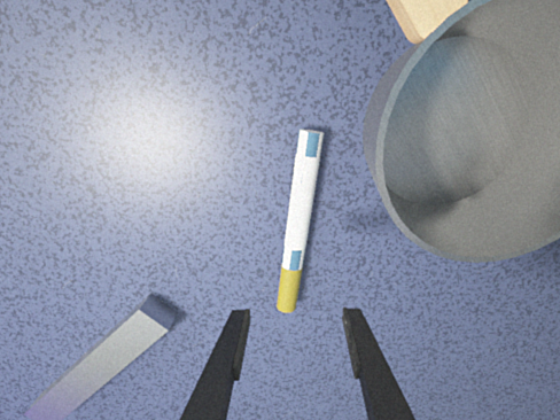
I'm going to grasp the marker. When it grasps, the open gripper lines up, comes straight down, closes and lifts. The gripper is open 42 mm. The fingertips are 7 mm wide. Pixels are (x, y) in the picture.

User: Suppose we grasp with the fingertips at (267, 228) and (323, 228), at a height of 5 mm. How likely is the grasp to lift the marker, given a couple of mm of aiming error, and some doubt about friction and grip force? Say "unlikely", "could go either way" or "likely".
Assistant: likely
